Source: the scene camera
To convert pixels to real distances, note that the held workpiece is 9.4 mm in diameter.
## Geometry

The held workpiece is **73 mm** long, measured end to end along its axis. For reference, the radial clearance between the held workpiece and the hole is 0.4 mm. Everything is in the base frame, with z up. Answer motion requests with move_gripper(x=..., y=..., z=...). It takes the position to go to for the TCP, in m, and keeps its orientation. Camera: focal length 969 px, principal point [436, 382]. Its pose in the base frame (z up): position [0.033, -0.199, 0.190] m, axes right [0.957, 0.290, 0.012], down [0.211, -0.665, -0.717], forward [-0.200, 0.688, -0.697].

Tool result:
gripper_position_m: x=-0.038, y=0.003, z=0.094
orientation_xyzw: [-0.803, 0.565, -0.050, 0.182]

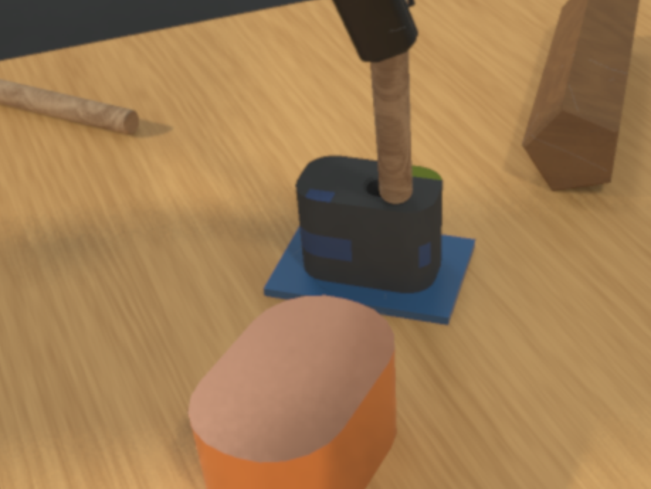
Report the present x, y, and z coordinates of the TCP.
x=-0.038, y=0.003, z=0.094
